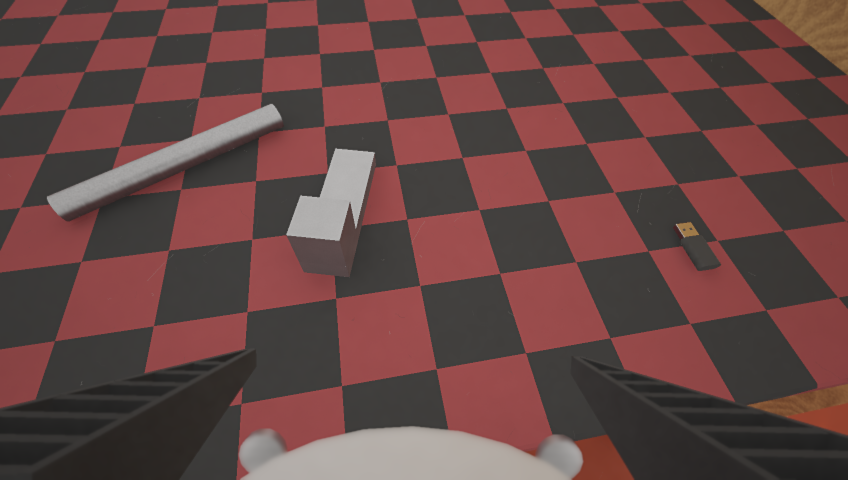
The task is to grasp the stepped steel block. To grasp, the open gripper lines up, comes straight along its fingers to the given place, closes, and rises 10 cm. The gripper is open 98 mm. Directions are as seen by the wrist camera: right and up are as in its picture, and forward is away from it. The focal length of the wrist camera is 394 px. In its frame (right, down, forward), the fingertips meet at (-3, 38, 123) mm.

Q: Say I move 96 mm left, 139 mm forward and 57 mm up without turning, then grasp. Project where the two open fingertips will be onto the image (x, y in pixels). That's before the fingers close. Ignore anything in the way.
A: (200, 208) and (348, 213)

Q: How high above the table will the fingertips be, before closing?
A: 22 mm

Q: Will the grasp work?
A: No.
